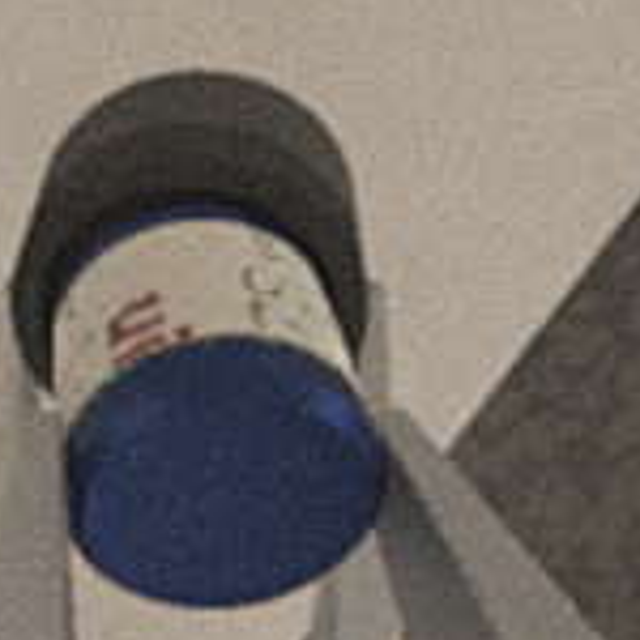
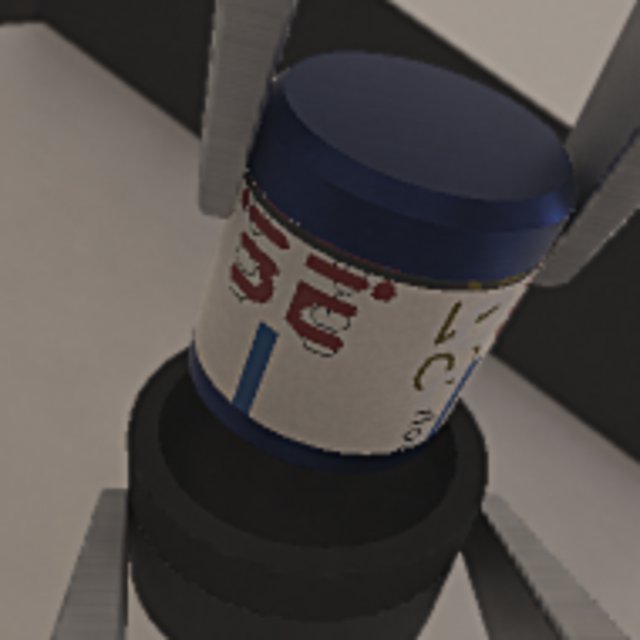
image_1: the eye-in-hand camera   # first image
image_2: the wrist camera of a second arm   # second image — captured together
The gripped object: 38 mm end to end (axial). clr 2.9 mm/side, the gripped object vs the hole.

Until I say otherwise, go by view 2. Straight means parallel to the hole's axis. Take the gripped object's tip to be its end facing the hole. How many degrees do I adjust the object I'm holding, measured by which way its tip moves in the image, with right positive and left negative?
10°

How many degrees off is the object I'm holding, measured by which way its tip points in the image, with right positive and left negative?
-10°

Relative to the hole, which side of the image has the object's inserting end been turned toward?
Left

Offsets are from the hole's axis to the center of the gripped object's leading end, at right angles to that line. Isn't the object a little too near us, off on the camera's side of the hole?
No

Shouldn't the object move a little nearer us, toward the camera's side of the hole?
Yes

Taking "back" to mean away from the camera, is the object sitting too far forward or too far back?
too far back
